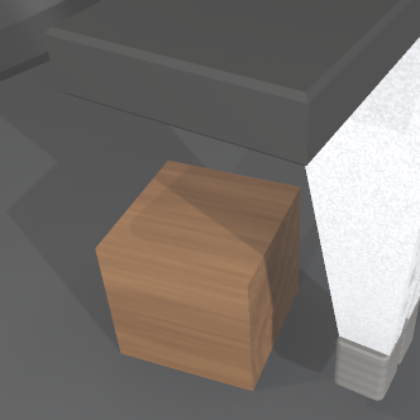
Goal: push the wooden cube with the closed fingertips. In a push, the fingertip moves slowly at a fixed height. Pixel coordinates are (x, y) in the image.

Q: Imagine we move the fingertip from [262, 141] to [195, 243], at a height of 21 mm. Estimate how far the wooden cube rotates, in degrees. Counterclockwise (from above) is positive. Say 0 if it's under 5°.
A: 17
